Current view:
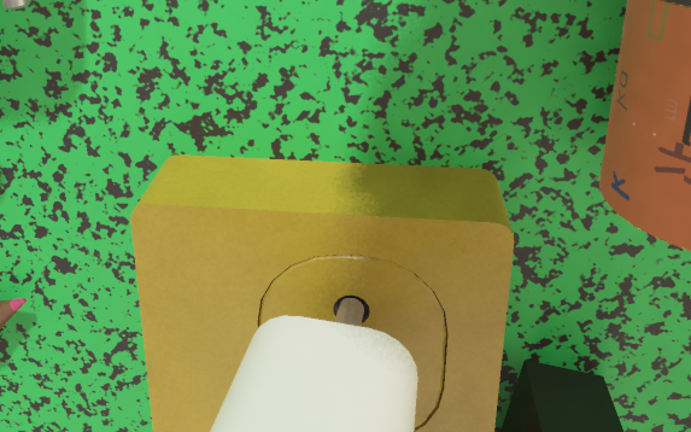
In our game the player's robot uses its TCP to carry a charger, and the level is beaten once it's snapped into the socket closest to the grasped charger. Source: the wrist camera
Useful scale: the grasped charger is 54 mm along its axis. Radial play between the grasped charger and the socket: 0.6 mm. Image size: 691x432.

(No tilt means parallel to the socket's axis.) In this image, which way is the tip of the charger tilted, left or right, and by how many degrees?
Right, 7 degrees
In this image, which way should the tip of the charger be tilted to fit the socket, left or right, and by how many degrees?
Left, 7 degrees
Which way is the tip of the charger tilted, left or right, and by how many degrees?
Right, 7 degrees
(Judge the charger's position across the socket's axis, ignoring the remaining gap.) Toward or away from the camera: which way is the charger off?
Toward the camera
